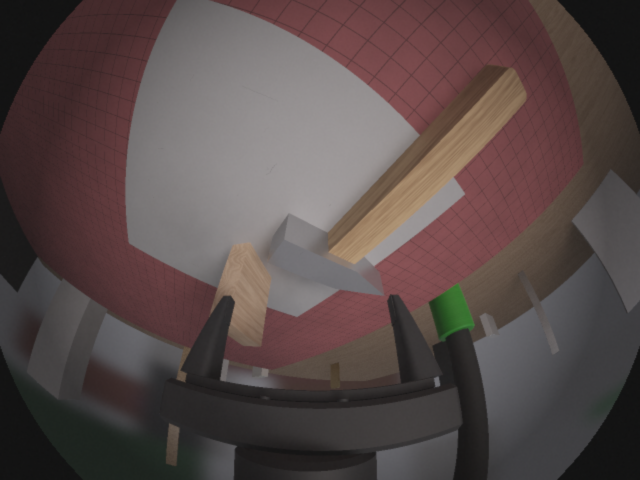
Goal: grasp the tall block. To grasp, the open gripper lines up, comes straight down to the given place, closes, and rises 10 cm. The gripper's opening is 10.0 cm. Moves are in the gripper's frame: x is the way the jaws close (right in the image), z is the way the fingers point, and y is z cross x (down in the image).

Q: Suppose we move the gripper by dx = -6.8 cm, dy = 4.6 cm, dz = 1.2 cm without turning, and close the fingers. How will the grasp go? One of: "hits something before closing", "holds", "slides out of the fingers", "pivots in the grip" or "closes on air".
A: holds

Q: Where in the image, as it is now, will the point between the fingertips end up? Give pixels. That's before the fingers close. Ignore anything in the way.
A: (236, 311)

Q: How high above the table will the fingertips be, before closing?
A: 5.9 cm

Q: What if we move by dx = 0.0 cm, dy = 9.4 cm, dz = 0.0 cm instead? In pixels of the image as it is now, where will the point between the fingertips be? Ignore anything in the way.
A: (315, 345)

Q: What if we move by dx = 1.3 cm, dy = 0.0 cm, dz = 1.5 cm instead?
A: (328, 280)
